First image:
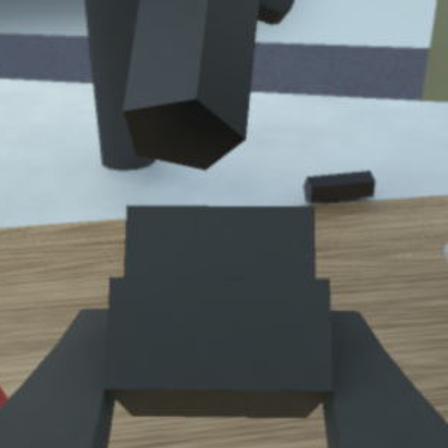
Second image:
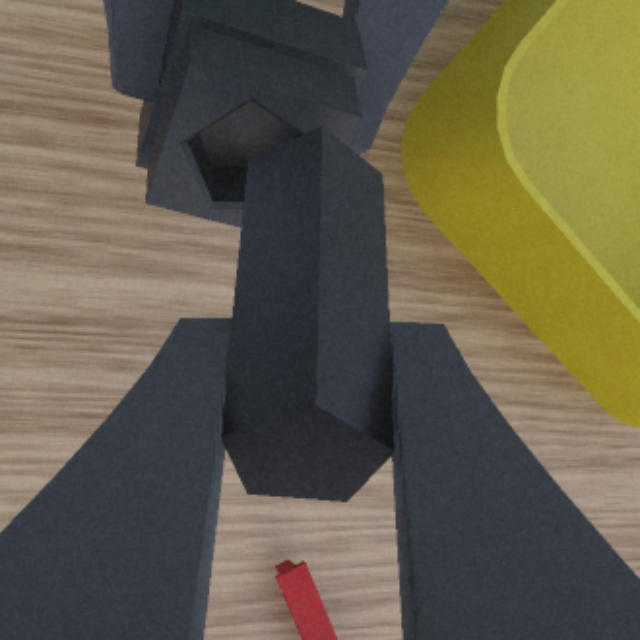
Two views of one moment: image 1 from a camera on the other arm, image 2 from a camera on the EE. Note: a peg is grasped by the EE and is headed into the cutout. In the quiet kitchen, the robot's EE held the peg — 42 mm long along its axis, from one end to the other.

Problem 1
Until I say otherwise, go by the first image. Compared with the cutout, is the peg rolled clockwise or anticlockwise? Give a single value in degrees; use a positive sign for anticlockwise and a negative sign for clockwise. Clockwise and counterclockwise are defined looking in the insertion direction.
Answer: -2.9

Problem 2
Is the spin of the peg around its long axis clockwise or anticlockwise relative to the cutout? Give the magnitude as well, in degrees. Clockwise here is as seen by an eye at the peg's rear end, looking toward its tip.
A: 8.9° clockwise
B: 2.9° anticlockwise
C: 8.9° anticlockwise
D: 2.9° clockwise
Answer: D

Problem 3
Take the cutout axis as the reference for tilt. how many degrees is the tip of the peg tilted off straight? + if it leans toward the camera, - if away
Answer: +3.5°

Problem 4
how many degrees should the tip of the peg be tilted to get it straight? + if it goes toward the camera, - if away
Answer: -3.5°

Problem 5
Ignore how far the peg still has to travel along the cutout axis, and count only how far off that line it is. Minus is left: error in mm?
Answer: -5.7 mm

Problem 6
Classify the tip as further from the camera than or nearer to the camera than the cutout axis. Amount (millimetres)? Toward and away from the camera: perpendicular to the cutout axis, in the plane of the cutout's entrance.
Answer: Nearer, 7.1 mm

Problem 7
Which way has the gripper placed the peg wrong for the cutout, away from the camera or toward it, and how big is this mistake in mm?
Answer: Toward the camera, 7.1 mm.

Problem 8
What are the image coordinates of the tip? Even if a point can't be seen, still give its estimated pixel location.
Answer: (181,136)

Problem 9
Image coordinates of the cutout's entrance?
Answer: (220,239)

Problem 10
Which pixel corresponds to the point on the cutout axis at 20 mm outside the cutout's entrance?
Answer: (221,113)

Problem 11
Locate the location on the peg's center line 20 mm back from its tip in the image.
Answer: (196,15)

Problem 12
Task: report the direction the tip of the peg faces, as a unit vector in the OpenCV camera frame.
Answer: [-0.10, 0.96, -0.27]

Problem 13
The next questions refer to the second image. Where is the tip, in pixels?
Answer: (313,184)

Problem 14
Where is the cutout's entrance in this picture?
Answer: (250,162)

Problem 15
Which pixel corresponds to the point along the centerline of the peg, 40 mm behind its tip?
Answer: (305,444)

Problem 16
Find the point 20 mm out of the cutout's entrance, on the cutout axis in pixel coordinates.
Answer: (256,258)

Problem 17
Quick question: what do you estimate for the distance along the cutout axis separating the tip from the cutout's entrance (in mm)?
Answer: 12.0 mm

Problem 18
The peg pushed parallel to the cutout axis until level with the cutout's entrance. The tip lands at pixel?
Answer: (306,129)

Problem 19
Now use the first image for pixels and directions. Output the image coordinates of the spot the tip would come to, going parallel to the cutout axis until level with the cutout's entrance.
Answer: (179,218)

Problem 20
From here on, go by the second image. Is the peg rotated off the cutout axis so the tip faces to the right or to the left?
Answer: Right

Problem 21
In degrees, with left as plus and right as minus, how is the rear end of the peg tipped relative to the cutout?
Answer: +5.8°

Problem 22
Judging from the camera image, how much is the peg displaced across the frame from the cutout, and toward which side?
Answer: 8.0 mm toward the right

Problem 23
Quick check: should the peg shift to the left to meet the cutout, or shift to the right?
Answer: It should shift to the left.

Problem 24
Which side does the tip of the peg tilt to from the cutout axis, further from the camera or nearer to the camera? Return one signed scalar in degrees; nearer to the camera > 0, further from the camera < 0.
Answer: 1.3
